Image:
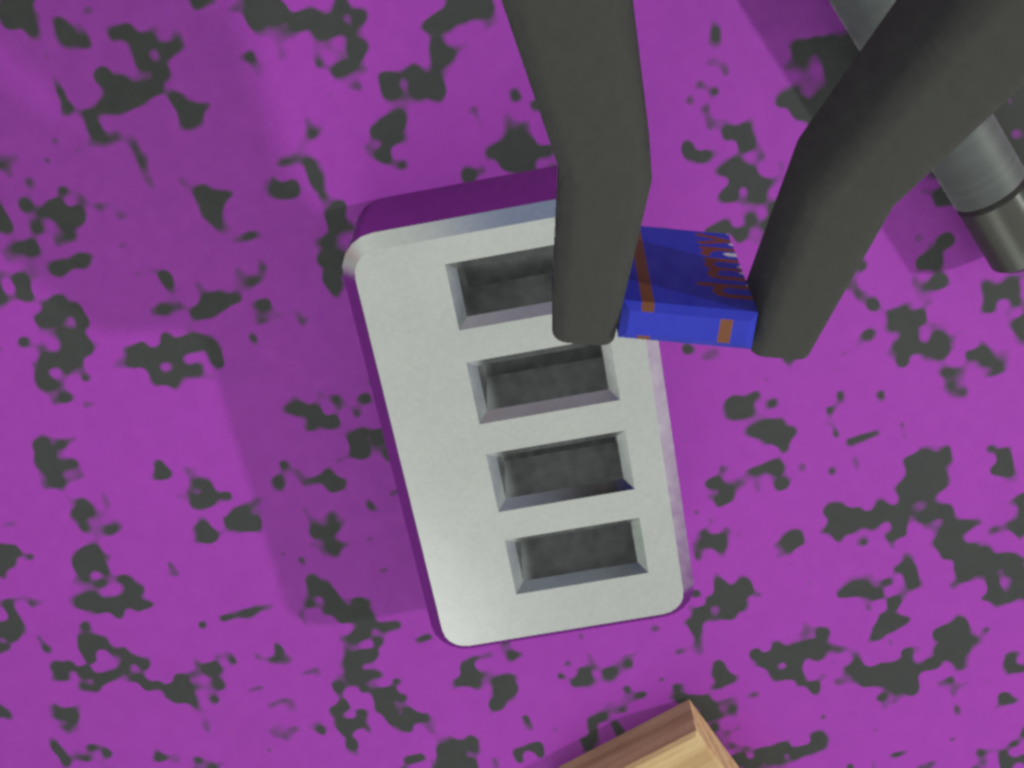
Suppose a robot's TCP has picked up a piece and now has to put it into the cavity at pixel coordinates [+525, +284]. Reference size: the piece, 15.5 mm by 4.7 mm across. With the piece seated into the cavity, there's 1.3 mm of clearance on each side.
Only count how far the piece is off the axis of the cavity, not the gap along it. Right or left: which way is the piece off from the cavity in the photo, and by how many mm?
Right, 20.1 mm
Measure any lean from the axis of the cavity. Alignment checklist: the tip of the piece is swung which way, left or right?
right
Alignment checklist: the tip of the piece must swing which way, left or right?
left
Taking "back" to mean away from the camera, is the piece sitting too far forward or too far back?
too far forward
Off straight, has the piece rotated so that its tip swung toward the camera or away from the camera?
Toward the camera
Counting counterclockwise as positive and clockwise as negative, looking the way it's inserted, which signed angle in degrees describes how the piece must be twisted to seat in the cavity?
15.4°
